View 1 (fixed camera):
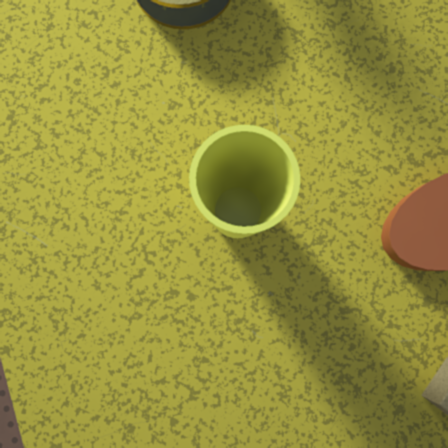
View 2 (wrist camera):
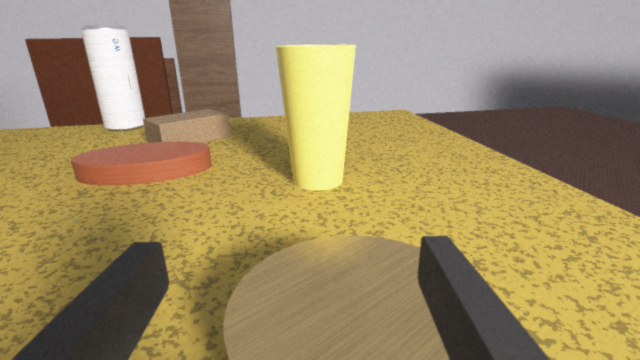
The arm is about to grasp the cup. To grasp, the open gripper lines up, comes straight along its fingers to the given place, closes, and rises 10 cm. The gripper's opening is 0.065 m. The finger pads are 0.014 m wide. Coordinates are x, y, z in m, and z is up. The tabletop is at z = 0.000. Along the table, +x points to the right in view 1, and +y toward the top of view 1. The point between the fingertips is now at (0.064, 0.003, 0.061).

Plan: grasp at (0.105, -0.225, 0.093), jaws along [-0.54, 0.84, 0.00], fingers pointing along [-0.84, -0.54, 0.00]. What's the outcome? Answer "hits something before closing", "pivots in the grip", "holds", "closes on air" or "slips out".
hits something before closing
